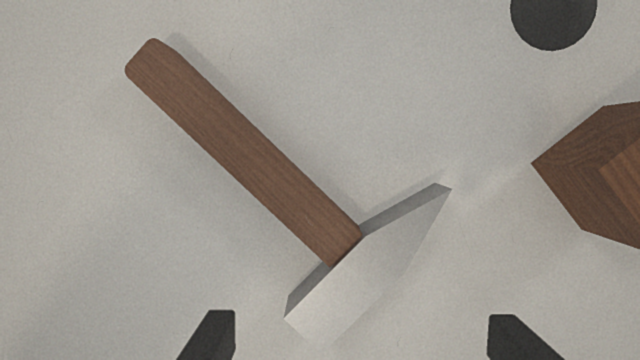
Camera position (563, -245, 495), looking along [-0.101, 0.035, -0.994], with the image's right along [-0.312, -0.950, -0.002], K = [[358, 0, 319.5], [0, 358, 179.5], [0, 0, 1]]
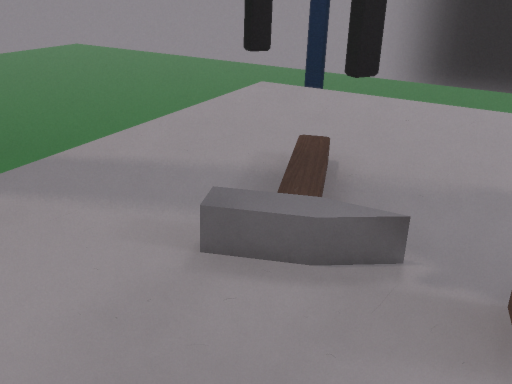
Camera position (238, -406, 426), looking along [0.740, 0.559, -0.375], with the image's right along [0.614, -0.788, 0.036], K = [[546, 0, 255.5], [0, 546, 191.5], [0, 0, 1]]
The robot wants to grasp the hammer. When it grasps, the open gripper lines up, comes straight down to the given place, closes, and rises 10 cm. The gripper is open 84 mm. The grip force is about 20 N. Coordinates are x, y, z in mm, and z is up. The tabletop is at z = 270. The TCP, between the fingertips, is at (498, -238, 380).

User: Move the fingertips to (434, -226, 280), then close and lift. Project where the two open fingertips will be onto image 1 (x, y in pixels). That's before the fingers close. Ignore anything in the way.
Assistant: (289, 343) and (421, 345)

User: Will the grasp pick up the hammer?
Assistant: No

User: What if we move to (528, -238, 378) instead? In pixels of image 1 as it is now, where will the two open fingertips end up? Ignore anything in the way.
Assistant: (208, 244) and (458, 248)

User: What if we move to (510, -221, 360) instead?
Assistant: (195, 287) and (410, 291)

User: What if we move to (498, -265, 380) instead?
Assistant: (312, 305) and (562, 309)

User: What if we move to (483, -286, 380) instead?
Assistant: (386, 326) and (634, 330)

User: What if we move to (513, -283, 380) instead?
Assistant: (350, 246) and (605, 250)

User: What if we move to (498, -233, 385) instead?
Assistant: (218, 341) and (477, 345)
